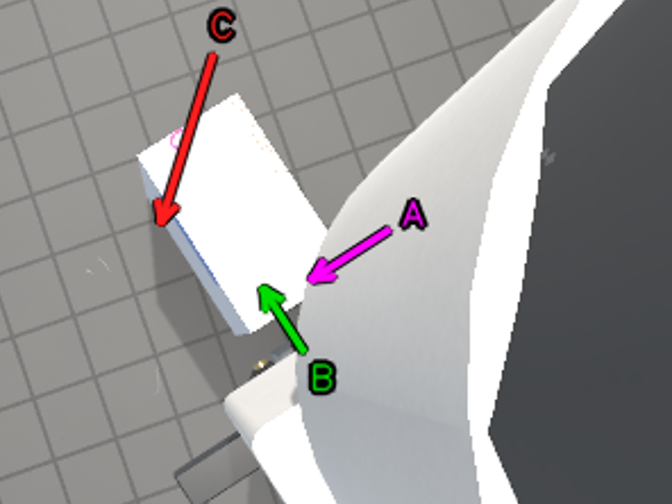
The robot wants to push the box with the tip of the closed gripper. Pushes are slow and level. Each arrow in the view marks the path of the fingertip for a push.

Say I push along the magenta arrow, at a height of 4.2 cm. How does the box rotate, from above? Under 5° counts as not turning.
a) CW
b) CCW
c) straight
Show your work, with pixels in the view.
The push goes from [388, 230] to [312, 279].
In the view, it goes mostly left.
The center of mass is at [236, 228]. Projected to the push's height, it's at [239, 220].
The push's line passes below the center of mass.
Pushing left, below the center of mass, turns it clockwise.
Answer: a
